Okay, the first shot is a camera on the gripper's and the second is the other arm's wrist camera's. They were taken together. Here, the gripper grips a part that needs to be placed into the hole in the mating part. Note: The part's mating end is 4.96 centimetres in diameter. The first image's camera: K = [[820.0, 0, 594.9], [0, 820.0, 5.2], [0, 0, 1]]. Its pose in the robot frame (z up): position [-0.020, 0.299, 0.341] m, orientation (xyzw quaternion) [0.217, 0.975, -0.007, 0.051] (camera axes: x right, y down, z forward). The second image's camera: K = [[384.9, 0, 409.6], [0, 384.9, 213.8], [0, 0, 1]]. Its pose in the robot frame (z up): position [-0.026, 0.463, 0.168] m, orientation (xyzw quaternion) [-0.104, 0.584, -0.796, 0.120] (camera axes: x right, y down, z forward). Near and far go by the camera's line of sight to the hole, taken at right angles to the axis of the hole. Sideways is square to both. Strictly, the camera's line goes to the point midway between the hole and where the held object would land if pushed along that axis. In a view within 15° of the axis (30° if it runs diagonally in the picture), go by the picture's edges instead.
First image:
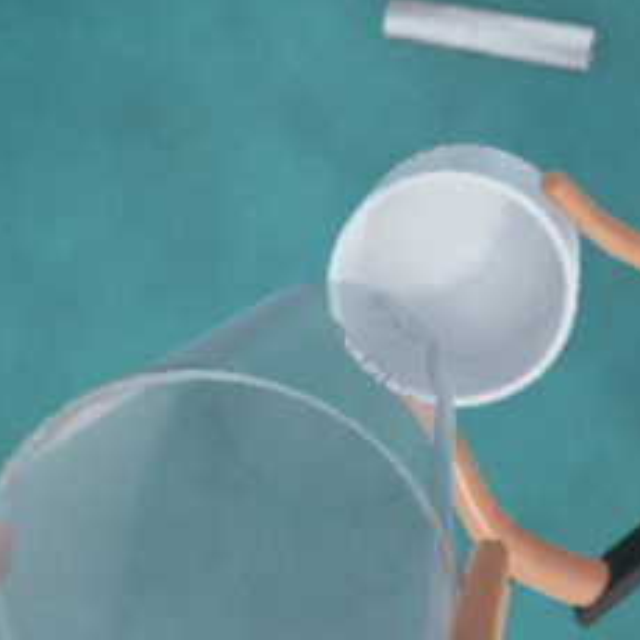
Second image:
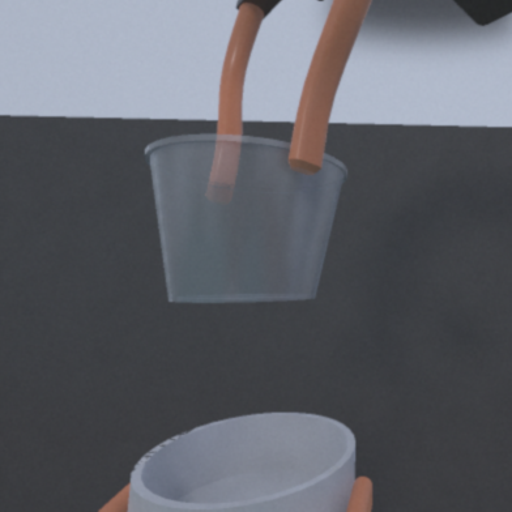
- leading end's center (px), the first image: [335, 394]
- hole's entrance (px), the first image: [452, 291]
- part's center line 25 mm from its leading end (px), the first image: [286, 479]
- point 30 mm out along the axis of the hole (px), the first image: [427, 354]
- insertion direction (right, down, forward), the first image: [0.02, -0.13, 0.99]
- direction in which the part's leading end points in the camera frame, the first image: [0.03, -0.13, 0.99]
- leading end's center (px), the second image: [246, 298]
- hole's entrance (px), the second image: [253, 448]
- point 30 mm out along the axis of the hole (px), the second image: [259, 352]
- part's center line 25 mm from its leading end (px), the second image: [251, 232]
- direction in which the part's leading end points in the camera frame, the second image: [0.00, 0.99, -0.17]
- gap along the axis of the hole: 4.70 cm
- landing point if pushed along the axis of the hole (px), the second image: [238, 434]
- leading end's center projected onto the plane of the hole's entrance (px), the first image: [394, 286]
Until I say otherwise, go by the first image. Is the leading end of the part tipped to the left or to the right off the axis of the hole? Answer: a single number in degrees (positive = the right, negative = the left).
1
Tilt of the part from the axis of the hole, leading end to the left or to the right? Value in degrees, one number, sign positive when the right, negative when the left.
1
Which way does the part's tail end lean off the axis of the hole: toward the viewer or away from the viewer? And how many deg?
0°
